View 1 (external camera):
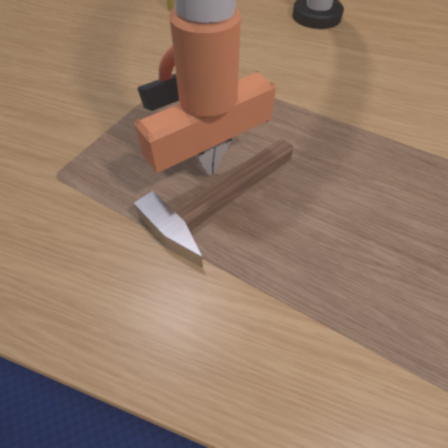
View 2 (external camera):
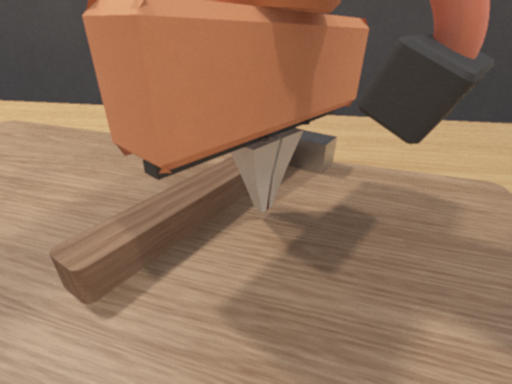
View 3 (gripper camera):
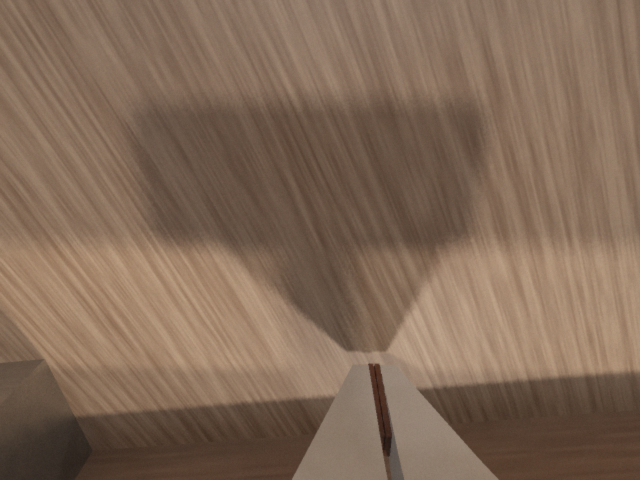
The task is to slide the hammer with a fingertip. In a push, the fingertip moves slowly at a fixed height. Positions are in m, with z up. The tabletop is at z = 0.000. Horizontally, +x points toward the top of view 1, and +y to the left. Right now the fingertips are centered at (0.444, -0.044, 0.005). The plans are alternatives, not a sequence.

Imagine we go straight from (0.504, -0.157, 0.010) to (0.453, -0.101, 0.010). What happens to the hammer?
It slides along with almost no turn.

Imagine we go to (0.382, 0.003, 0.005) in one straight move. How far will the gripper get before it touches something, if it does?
About 0.064 m
